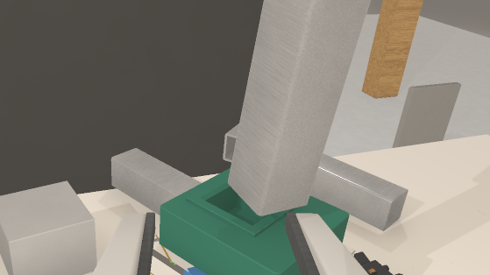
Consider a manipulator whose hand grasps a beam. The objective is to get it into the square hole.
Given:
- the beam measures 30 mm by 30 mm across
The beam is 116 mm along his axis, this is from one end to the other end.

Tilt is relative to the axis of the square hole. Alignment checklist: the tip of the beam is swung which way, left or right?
left
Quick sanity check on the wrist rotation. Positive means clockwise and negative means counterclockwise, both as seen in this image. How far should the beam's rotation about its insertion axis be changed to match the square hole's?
-20°
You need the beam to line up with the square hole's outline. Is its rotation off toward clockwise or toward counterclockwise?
It's off toward clockwise.
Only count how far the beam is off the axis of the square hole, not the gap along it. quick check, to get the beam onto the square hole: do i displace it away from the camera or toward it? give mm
away from the camera, 12.5 mm
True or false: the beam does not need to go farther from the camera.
False
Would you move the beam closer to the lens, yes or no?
No
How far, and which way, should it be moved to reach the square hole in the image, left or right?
10.4 mm left
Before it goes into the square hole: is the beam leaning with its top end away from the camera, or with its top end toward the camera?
toward
